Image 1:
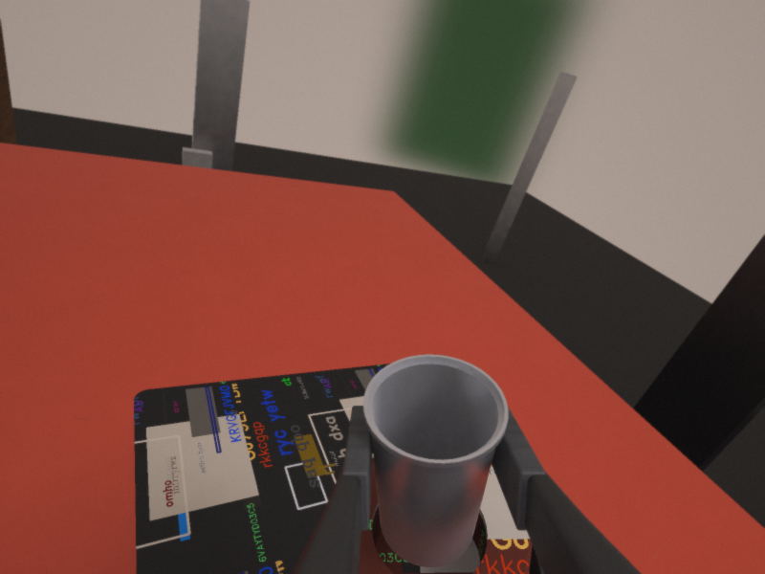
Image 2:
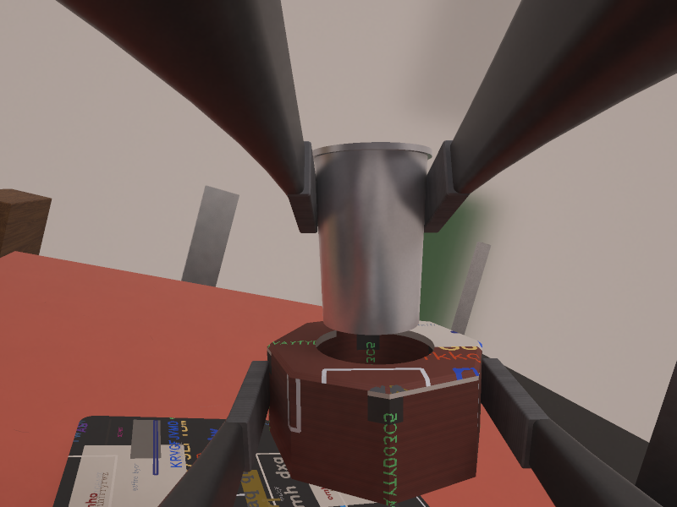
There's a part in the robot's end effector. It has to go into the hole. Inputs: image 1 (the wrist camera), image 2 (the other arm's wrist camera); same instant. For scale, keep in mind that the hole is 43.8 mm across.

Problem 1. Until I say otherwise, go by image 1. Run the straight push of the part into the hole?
Yes. It's lined up and straight, so push it straight in.
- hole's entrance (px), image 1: (429, 525)
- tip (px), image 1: (426, 517)
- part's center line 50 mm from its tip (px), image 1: (433, 424)
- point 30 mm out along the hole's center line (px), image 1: (433, 476)
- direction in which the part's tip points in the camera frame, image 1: [0.01, 0.85, 0.53]
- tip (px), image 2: (370, 320)
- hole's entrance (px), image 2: (374, 342)
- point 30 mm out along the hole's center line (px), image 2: (374, 262)
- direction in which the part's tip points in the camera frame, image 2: [0.01, 0.99, 0.10]
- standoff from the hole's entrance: 8.9 mm
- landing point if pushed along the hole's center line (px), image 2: (370, 344)
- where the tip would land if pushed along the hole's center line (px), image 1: (425, 531)

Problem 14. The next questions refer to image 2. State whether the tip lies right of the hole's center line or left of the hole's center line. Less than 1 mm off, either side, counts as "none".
left

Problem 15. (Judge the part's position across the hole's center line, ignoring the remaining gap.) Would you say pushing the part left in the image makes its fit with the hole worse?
Yes
